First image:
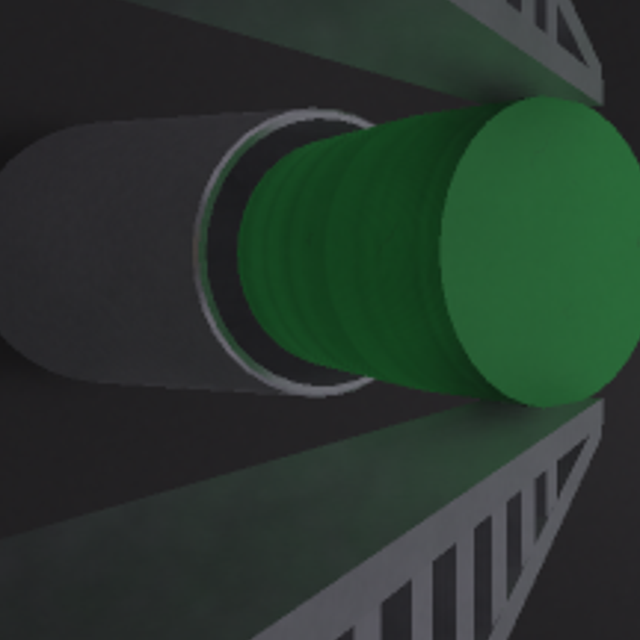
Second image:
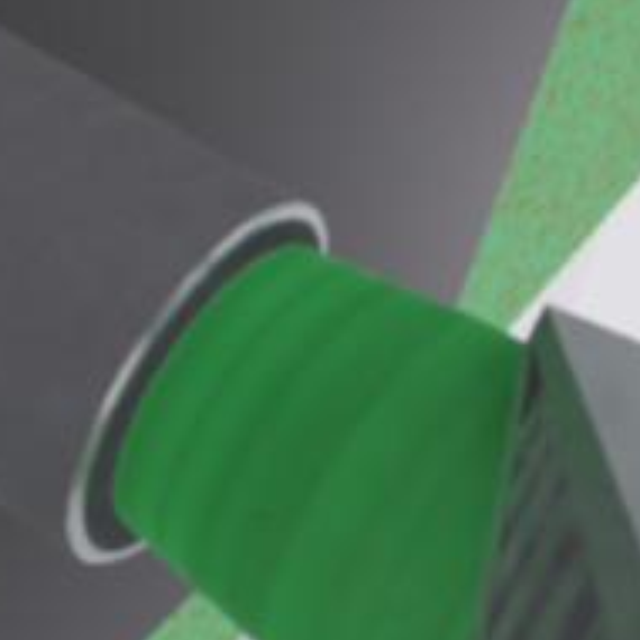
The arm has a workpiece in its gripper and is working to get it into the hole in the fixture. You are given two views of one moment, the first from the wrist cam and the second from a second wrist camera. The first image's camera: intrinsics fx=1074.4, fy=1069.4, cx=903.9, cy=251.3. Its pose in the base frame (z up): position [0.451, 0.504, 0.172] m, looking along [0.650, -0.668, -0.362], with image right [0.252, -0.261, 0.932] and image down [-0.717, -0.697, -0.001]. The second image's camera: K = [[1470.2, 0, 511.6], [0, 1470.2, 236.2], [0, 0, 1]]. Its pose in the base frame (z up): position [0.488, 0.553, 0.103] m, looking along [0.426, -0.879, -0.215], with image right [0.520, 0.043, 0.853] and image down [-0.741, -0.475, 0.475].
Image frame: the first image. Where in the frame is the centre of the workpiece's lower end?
[347, 252]
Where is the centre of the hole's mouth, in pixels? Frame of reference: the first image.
[335, 252]
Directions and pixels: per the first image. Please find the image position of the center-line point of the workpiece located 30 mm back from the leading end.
[537, 251]
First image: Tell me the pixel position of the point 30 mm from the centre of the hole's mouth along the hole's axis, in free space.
[532, 252]
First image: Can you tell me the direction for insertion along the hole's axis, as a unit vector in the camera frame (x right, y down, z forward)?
[-0.93, 0.00, 0.36]
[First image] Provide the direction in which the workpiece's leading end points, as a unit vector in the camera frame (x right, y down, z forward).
[-0.92, 0.00, 0.40]
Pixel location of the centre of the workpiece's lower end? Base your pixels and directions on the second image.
[224, 386]
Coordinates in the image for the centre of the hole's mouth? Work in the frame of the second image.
[211, 385]
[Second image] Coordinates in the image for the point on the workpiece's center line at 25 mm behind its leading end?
[464, 538]
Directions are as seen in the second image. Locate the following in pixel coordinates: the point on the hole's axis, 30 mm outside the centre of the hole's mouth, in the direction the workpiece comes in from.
[508, 567]
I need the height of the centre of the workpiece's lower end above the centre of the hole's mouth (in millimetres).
0.7 mm
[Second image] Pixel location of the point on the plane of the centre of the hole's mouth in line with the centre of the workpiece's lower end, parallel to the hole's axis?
[218, 382]
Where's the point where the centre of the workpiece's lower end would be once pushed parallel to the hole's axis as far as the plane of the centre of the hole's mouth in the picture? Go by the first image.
[343, 252]
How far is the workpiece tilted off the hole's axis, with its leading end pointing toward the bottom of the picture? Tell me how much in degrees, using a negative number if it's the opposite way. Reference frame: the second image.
-0.9
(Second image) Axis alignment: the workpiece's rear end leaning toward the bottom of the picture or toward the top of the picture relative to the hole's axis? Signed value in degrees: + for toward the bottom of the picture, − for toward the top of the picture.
0.9
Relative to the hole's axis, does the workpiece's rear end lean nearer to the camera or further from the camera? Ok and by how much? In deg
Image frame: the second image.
nearer, 1.9 degrees
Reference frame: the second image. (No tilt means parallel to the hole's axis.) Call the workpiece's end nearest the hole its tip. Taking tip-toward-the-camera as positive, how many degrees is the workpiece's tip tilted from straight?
-1.9 degrees
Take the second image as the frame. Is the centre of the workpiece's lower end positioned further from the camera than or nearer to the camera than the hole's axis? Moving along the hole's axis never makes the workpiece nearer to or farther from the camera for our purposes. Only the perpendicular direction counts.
further
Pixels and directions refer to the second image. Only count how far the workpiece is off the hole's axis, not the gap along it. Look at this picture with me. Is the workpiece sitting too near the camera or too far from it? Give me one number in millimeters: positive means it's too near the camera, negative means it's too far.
-1.0 mm
